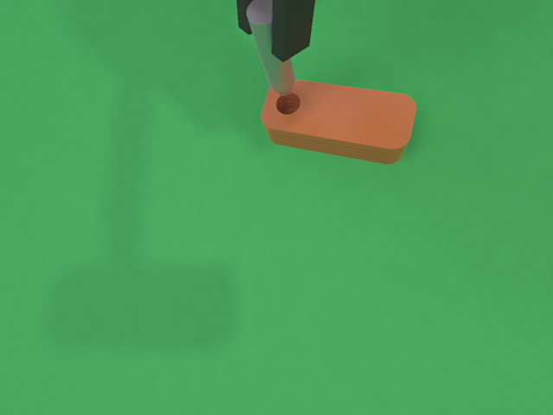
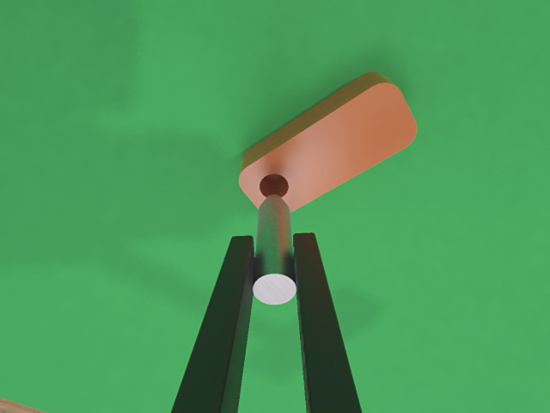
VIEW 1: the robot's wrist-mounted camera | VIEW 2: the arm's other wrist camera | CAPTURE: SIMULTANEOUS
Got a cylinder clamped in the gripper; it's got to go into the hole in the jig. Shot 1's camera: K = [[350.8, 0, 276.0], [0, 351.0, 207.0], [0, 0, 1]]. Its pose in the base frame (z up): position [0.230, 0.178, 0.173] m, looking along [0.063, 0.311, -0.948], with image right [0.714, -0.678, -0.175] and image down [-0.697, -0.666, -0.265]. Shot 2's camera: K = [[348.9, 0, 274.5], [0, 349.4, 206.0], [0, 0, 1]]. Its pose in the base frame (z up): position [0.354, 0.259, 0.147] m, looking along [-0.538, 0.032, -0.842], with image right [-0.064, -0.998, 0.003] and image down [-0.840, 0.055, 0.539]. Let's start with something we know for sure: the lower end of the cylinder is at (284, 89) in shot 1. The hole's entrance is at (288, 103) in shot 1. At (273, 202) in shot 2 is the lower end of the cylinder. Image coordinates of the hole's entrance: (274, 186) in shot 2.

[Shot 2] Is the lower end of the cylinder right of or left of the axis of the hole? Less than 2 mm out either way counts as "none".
none
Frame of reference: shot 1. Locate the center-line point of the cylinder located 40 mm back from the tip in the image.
(267, 24)
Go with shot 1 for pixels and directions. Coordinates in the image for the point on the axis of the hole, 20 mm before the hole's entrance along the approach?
(281, 79)
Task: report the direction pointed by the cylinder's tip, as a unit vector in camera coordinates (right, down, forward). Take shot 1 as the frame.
[0.17, 0.26, 0.95]
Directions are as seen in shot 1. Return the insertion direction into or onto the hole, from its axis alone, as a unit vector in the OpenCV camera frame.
[0.17, 0.27, 0.95]
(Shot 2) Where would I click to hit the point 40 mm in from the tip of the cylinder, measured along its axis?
(274, 273)
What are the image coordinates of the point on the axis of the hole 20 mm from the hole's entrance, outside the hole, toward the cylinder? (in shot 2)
(274, 213)
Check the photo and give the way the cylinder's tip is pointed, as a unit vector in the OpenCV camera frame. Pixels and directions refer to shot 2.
[-0.01, -0.54, 0.84]
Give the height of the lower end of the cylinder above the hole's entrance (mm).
12.4 mm
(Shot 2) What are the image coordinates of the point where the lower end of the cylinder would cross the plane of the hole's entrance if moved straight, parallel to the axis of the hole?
(273, 186)
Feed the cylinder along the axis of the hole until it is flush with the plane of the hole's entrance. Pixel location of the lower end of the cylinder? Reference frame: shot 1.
(288, 103)
